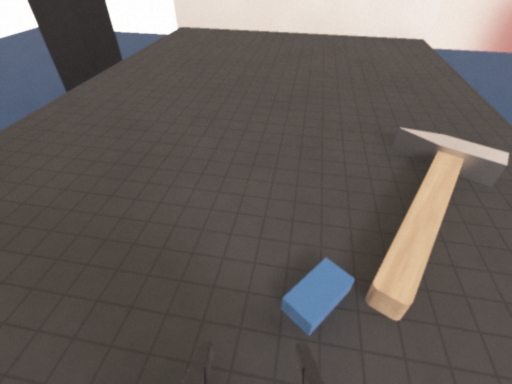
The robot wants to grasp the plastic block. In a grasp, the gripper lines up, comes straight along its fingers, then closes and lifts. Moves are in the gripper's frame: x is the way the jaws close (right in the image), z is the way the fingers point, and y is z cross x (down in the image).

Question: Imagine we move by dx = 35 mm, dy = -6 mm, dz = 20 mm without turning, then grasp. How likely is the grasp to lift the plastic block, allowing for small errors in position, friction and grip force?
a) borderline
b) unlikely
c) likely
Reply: b

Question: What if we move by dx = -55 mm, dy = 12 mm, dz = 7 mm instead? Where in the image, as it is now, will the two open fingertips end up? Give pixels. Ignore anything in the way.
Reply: (118, 364) and (197, 365)

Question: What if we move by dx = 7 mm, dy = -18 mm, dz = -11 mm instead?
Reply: (222, 328) and (312, 329)
